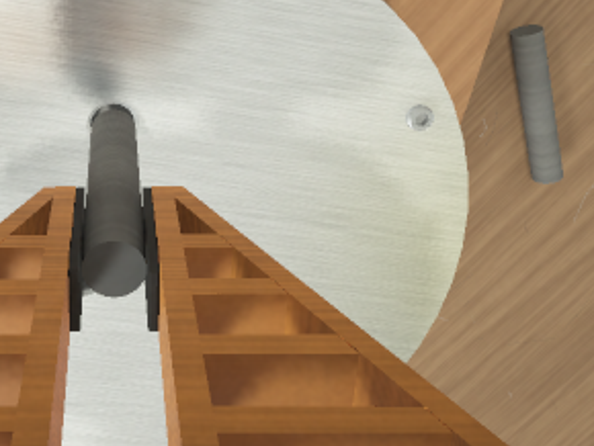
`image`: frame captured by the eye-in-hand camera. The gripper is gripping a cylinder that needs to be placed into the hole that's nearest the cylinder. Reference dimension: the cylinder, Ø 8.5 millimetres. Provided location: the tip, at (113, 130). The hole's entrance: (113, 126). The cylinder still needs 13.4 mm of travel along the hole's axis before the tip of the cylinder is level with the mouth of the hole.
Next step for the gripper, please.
Tilt the cylinder's back end 5 degrees right, pivoting on its tip. Shift the cylinder 4.1 mm away from the camera. Then push it straight in.
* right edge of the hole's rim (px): (134, 120)
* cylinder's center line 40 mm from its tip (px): (113, 238)
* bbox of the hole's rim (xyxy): [90, 105, 135, 147]
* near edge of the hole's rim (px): (107, 105)
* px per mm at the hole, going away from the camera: 4.6
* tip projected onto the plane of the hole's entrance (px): (107, 108)
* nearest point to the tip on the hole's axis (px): (119, 150)
